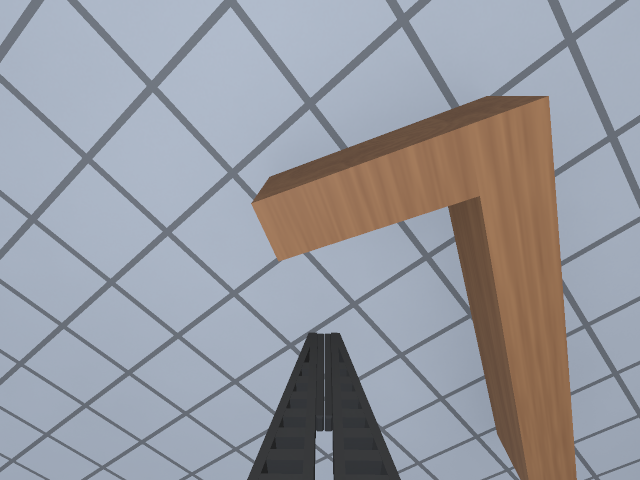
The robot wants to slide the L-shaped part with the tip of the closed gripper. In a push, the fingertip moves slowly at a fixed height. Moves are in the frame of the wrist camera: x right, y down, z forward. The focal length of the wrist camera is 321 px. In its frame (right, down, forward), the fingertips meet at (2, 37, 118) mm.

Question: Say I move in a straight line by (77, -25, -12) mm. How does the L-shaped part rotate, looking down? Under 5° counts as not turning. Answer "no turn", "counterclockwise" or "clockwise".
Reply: no turn

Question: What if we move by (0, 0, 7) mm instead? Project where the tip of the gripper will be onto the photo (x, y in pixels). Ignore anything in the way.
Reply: (323, 333)

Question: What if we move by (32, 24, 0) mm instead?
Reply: (412, 404)

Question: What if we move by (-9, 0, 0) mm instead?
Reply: (298, 339)
